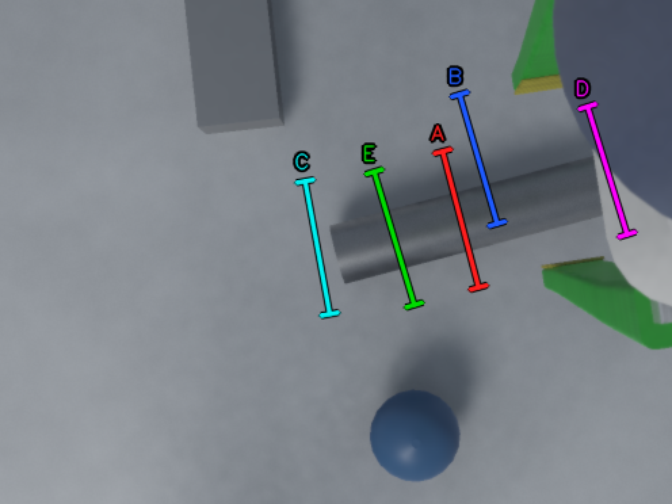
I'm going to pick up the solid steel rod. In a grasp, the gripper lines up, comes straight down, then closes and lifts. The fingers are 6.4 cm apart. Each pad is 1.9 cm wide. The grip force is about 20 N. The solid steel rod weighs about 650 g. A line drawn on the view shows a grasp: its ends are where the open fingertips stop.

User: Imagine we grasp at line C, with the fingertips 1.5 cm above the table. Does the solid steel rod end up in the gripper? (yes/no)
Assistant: no
